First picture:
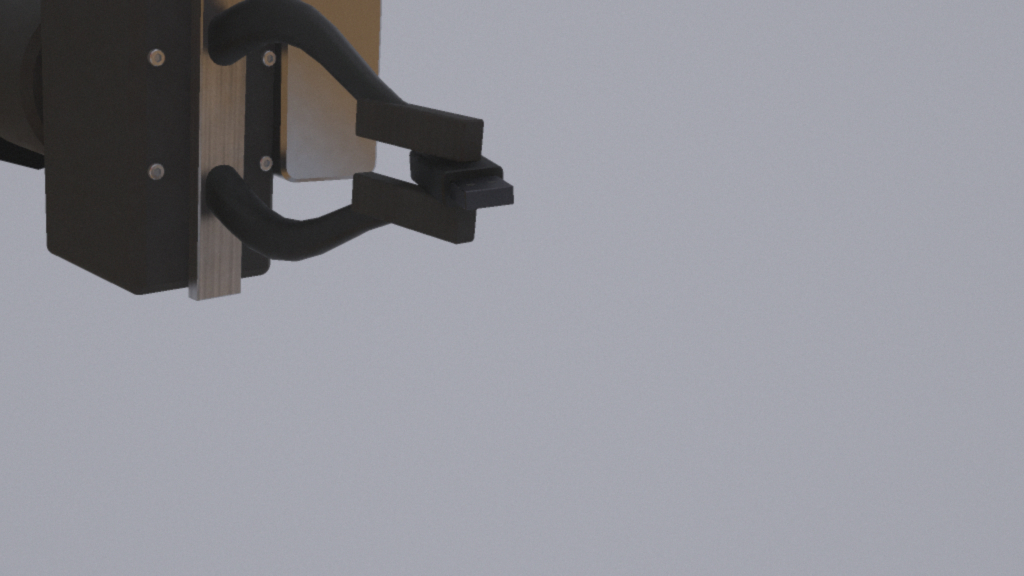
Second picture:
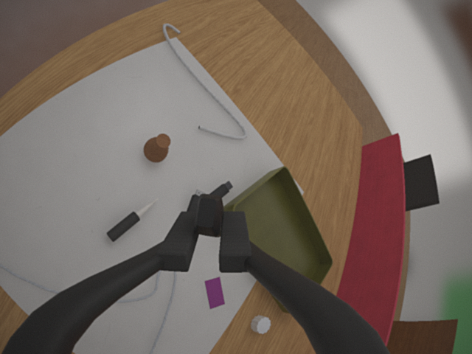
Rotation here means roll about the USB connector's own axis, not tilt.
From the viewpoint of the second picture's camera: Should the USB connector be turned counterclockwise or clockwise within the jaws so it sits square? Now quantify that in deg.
8° counterclockwise

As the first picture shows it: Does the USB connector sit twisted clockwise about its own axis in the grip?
No

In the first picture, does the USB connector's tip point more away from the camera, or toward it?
Toward

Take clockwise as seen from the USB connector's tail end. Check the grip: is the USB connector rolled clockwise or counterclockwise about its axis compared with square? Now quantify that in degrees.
8° clockwise

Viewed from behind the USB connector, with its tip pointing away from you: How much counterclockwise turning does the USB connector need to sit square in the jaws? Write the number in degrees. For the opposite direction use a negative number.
8
